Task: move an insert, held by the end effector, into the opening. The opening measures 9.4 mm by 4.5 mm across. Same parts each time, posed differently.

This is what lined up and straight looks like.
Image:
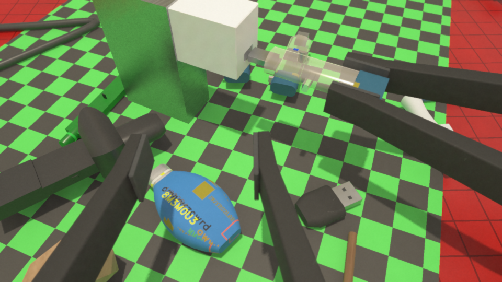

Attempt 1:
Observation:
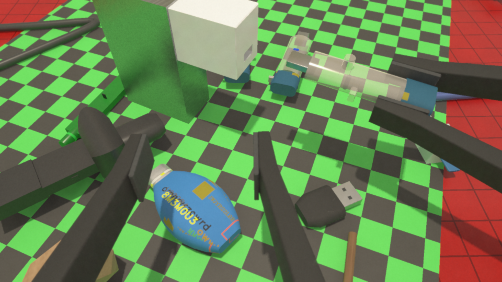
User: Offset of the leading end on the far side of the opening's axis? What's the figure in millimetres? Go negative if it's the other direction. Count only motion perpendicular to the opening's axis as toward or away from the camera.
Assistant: -3.6
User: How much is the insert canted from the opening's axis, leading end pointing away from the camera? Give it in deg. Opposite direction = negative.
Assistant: -5
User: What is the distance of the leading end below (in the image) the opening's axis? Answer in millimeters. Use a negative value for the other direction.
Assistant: -3.2
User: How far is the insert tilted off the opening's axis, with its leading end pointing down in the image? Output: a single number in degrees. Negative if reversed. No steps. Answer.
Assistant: -1
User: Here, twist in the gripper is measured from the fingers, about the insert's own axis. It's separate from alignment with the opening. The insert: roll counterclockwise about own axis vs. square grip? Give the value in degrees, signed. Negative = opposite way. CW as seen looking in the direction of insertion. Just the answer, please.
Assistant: -13
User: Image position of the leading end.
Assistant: (289, 58)
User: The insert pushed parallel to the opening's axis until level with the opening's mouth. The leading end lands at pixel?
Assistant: (247, 45)

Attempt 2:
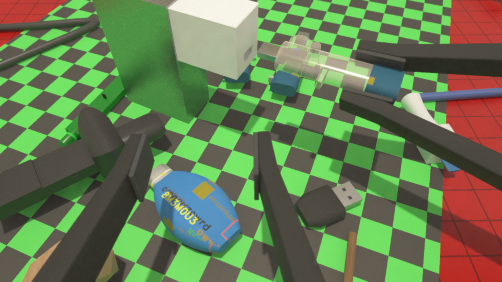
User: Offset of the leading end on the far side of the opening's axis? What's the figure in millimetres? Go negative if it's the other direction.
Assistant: -3.1
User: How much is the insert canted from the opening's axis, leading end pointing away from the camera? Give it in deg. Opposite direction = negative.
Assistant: -1
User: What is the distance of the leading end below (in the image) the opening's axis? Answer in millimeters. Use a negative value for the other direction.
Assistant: -3.3
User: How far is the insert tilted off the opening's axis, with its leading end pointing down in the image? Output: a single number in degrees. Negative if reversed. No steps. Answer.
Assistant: +1
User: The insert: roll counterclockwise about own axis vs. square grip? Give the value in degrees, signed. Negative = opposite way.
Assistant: -25
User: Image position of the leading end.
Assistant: (260, 49)
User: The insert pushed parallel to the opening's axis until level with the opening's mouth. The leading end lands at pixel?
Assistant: (248, 45)

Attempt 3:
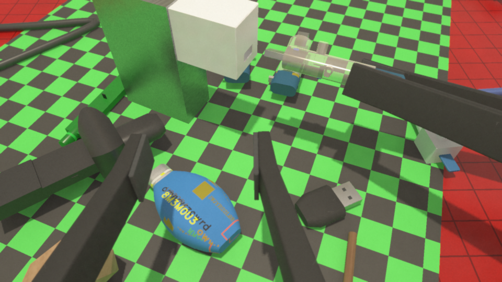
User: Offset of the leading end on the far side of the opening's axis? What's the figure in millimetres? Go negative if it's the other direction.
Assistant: +4.1
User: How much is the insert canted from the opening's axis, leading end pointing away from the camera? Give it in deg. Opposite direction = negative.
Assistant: -3
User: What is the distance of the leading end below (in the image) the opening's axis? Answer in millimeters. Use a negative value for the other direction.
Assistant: -3.1
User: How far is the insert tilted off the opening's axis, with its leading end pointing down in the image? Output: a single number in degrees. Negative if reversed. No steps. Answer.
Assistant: +2
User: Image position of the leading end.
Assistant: (266, 51)
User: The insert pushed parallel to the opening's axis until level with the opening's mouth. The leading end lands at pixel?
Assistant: (253, 47)

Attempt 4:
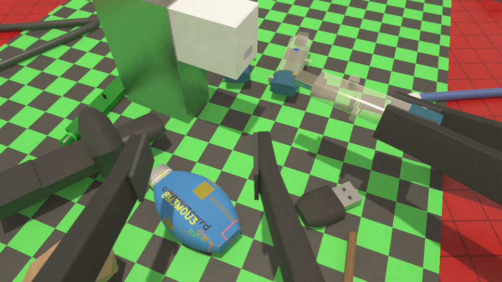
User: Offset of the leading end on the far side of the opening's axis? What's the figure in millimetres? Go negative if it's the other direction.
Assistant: +3.0
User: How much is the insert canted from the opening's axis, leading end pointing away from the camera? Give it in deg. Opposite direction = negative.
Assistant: +5
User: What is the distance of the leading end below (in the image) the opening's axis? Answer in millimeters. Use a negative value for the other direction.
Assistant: +3.9
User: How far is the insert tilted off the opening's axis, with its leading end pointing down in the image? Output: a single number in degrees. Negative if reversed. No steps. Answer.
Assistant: -4
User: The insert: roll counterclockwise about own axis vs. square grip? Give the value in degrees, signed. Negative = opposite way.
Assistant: +21
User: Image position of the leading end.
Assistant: (297, 76)
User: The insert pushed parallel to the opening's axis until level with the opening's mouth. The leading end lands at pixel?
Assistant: (248, 61)
